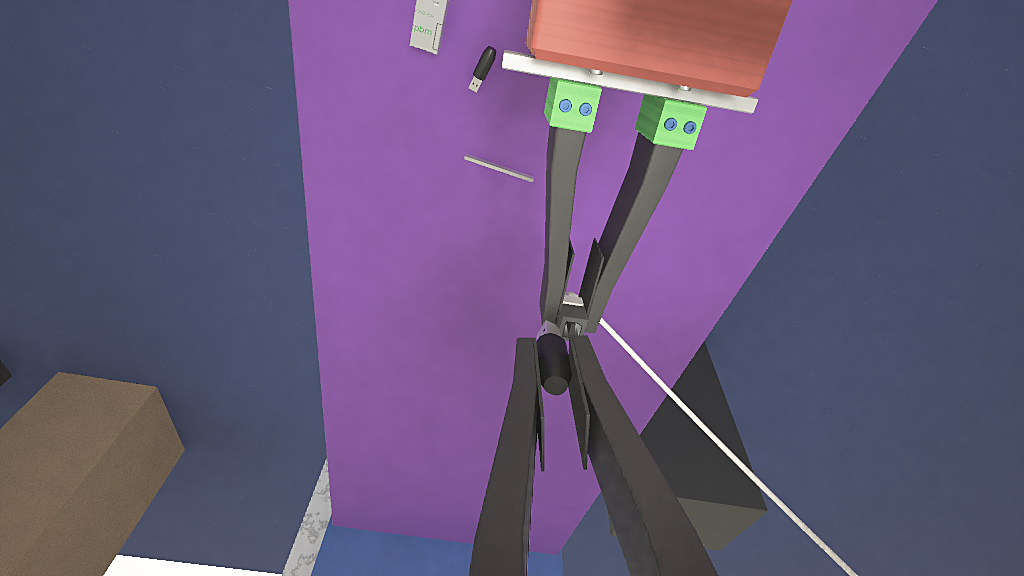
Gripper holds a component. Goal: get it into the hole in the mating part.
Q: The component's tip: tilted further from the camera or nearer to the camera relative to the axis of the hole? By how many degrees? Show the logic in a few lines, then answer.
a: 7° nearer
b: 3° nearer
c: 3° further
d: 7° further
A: Tip at (548, 330)
30 mm back along its center line: (554, 371)
If it were straight, that would be at (555, 375)
The difference has a component of 3.9 px nearer to the camera
At about 2.12 px/mm, that's 3.9 / 2.12 = 1.8 mm
Its tail end leans asin(1.8 / 30) = 3° that way, so its tip points further from the camera
Answer: c

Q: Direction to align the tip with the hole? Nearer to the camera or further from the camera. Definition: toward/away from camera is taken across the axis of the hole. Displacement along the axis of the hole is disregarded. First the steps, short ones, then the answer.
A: Tip at (548, 330), hole at (572, 330)
Gap along the axis ≈ 21.2 mm
Pushed straight in, it lands at (544, 305)
Its miss has a component of 29.7 px nearer to the camera
Scale that way ≈ 1.76 px/mm
Offset = 29.7 / 1.76 = 16.9 mm
Answer: Further

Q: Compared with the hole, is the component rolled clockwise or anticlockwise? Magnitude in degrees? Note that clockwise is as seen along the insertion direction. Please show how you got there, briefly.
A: Across its tip, its midline runs from (541, 326) to (556, 333)
Matched to the hole, that would run from (540, 329) to (557, 331)
So it's rolled about 18° clockwise
Answer: Clockwise, 18°

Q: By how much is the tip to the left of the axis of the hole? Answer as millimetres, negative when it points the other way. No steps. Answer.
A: +10.6

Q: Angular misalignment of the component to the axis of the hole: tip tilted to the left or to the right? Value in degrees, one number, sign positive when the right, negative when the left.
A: +1

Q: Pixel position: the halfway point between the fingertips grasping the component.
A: (552, 361)

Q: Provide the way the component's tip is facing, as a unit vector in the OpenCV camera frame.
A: [0.00, -0.41, 0.91]

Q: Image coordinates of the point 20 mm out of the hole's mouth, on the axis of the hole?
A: (578, 355)

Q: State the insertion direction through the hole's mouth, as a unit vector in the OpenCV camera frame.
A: [-0.02, -0.46, 0.89]

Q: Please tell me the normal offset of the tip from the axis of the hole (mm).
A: 19.9 mm
